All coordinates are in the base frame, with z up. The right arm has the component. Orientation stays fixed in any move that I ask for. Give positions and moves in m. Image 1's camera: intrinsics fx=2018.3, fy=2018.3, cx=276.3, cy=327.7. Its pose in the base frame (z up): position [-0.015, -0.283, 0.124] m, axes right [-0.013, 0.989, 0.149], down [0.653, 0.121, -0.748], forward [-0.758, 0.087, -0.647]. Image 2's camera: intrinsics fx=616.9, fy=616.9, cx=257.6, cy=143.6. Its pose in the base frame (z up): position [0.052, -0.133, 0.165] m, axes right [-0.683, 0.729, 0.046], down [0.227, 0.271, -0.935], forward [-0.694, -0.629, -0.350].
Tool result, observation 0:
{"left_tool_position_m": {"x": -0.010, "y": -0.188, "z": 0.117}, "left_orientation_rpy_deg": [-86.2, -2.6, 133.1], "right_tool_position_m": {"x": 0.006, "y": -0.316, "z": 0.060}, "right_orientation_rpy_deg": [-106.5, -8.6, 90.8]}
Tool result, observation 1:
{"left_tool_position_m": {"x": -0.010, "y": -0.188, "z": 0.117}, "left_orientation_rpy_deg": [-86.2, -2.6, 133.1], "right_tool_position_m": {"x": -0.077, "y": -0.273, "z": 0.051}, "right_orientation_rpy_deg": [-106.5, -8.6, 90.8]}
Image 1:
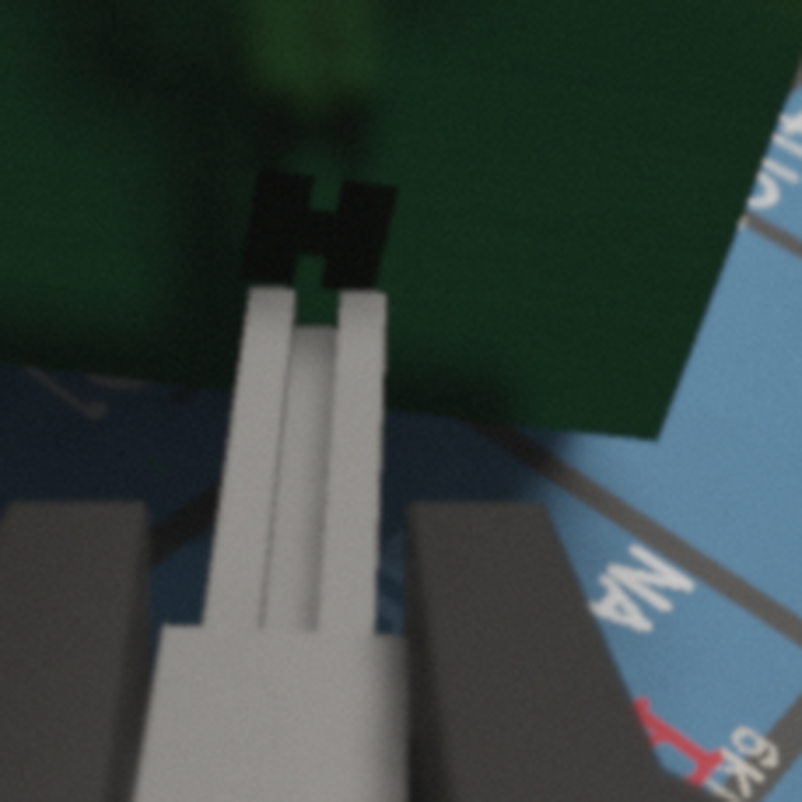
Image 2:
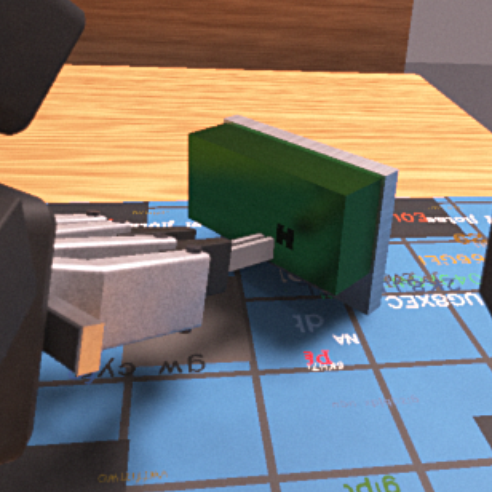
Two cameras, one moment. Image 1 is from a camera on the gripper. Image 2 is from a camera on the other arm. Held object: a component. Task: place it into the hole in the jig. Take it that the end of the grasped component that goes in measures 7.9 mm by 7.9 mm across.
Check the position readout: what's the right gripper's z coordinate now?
0.051 m

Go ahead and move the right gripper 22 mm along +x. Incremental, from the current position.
{"x": 0.022, "y": 0.000, "z": 0.000}

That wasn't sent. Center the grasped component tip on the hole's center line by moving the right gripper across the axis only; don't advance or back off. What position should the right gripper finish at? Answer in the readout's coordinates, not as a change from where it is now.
{"x": -0.077, "y": -0.273, "z": 0.051}

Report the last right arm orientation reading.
[-106.5, -8.6, 90.8]
